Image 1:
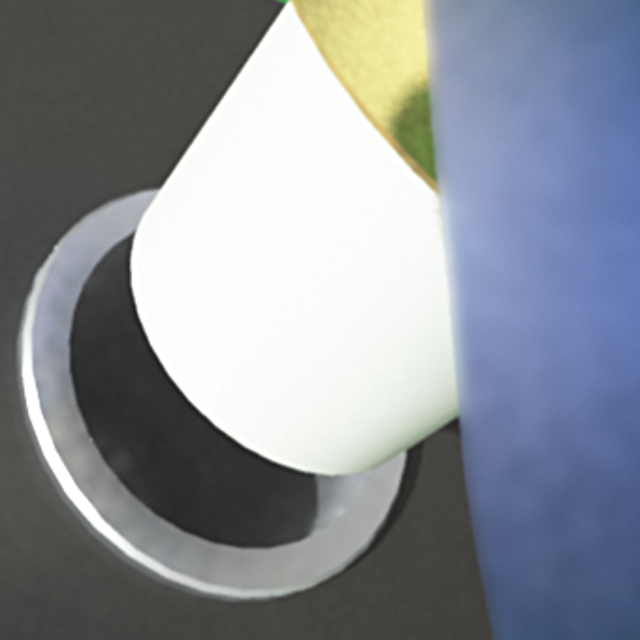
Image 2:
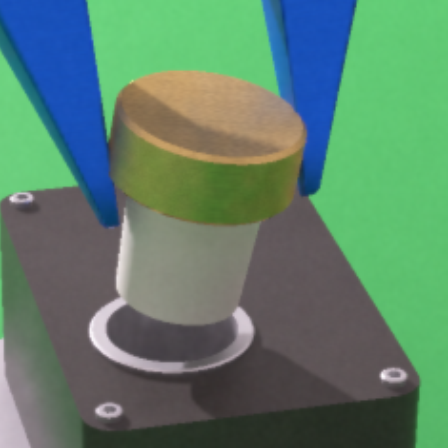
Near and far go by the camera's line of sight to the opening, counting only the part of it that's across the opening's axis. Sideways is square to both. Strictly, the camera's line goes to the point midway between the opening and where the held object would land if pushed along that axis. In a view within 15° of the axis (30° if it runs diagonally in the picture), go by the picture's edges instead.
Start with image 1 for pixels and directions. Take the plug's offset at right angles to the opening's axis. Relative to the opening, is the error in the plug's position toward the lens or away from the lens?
Away from the lens
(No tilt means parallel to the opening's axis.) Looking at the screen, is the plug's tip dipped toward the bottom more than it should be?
Yes
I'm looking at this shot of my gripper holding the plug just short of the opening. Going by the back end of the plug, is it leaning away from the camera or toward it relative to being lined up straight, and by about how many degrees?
Away from the camera, 8°
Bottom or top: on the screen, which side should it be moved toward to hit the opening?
bottom
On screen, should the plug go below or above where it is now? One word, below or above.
below
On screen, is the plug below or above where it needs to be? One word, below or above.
above
